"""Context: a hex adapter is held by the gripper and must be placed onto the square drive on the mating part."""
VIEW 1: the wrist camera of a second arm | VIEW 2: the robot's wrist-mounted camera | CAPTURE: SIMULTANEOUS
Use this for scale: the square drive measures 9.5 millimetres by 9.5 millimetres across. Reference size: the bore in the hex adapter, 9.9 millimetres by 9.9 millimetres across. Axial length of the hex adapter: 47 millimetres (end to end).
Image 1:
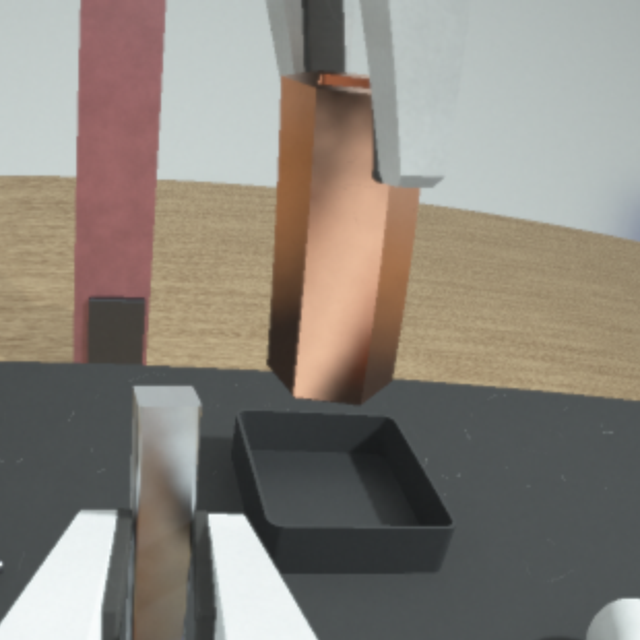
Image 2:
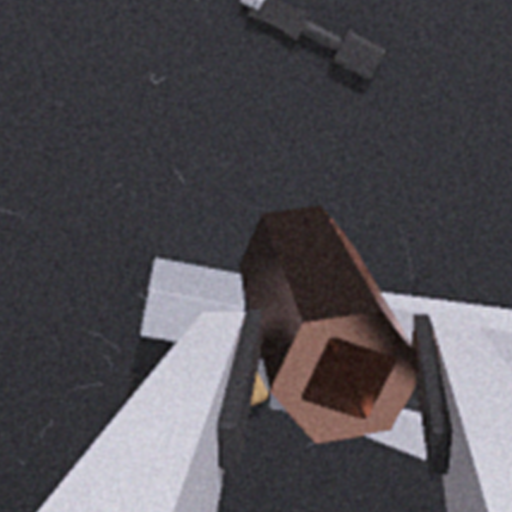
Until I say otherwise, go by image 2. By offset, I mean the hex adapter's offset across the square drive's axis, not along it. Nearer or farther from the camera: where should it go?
farther
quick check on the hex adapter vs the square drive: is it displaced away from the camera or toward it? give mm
toward the camera, 26 mm
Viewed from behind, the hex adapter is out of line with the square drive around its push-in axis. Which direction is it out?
Clockwise
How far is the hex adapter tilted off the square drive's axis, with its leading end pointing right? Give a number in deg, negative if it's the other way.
-12
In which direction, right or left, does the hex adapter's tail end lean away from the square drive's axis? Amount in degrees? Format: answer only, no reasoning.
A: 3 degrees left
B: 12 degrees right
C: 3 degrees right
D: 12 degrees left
B
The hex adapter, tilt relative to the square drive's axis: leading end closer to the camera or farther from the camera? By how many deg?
3 degrees closer
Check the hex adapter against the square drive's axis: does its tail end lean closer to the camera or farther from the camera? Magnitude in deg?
3 degrees farther
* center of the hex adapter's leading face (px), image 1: [329, 374]
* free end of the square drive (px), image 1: [166, 395]
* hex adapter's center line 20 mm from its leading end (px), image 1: [342, 258]
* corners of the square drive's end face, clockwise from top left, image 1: [133, 385], [192, 385], [202, 406], [138, 406]
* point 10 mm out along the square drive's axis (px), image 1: [169, 332]
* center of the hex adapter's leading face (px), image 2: [296, 256]
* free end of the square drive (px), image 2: [296, 388]
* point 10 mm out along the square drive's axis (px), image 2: [293, 410]
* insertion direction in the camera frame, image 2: [0.07, -0.33, 0.94]
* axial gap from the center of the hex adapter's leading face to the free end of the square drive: 3 mm
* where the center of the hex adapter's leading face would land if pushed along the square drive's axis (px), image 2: [297, 251]
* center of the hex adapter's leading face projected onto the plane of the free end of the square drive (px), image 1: [327, 392]
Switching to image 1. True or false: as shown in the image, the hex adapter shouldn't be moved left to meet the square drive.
False
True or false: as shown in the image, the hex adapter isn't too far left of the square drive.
True
